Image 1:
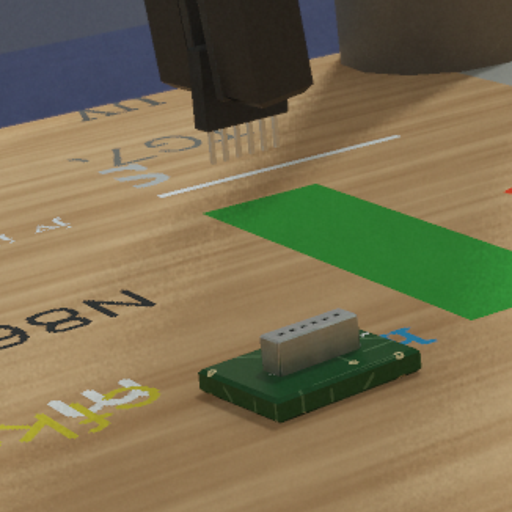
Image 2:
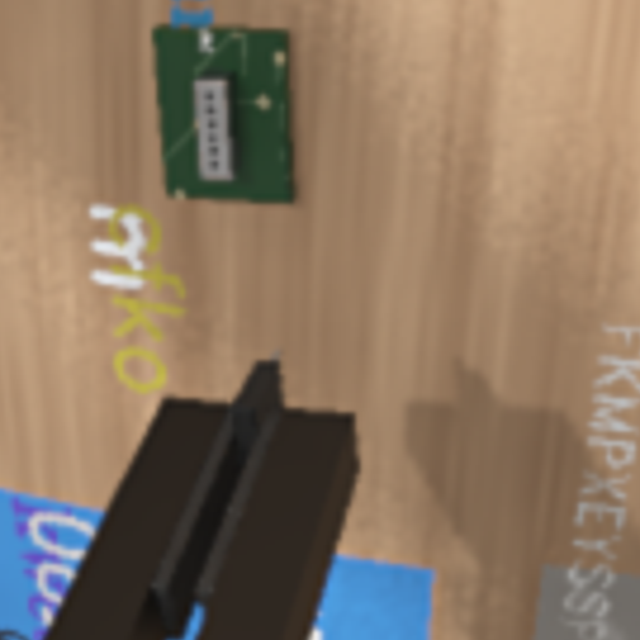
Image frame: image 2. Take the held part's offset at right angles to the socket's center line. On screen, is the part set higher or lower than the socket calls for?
lower
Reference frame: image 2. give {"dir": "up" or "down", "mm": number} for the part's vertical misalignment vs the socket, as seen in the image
{"dir": "down", "mm": 26}
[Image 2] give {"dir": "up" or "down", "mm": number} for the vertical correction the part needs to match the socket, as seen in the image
{"dir": "up", "mm": 26}
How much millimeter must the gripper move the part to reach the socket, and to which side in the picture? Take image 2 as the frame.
22 mm to the left
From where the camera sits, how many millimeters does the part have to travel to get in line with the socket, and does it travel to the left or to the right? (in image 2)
22 mm, to the left
